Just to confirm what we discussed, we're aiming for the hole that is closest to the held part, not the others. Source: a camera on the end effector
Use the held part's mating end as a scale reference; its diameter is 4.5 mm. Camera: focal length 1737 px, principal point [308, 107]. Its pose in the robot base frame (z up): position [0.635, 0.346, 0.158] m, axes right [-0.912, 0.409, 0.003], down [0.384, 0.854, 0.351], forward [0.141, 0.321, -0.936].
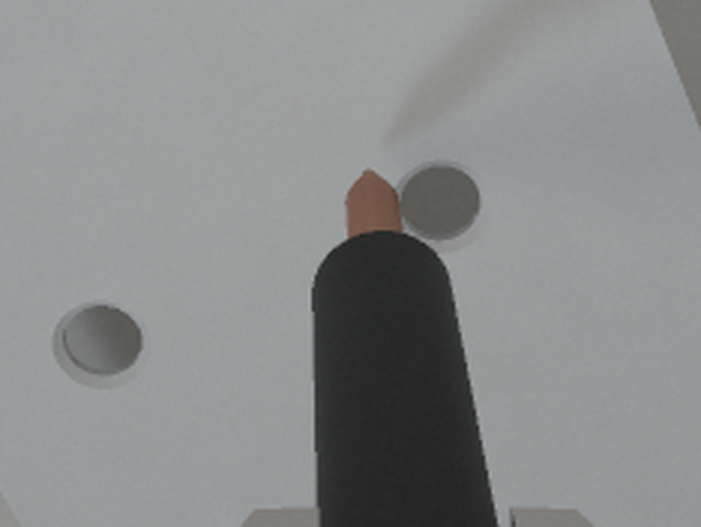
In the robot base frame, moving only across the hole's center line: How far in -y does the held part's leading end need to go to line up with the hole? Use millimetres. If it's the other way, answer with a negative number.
-6.8

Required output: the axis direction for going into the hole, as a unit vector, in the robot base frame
[0.00, 0.00, -1.00]

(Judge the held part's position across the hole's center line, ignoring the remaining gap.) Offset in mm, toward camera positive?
5.4 mm

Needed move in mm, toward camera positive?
-5.4 mm

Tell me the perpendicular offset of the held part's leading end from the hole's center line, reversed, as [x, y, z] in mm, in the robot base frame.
[-4.2, 6.8, 0.0]

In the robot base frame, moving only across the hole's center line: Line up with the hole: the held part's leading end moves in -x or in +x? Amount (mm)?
4.2 mm -x

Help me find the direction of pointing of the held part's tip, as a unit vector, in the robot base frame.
[0.01, 0.01, -1.00]

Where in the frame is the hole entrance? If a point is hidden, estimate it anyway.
[440, 207]

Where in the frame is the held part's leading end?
[368, 172]

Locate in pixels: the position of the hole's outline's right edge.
[481, 202]

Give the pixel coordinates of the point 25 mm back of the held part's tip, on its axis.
[382, 299]

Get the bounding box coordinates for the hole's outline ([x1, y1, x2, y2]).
[400, 169, 481, 244]

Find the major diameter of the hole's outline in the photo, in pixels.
82

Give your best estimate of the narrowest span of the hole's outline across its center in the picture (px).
74

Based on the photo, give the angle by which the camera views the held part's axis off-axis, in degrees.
22
